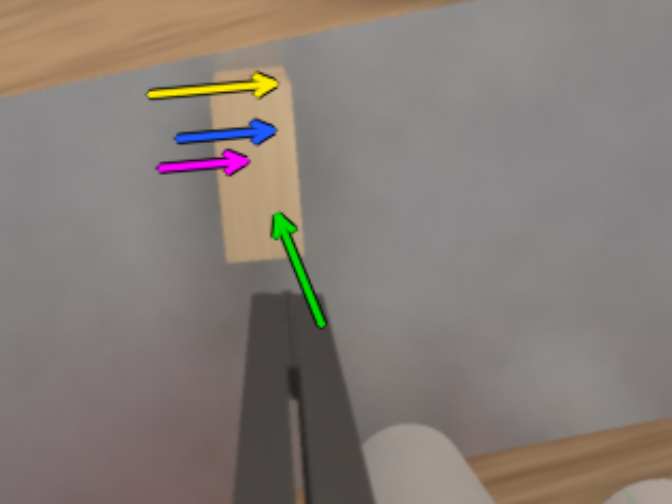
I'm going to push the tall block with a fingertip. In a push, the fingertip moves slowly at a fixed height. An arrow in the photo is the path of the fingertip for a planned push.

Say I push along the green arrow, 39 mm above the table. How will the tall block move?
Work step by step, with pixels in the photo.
The push goes from (321, 324) to (278, 216).
In the photo, it goes mostly up.
The center of mass is at (256, 156). Projected to the push's height, it's at (256, 161).
The push's line passes through the center of mass.
Pushing up, through the center of mass, slides it with almost no turn.
Answer: It slides along with almost no turn.
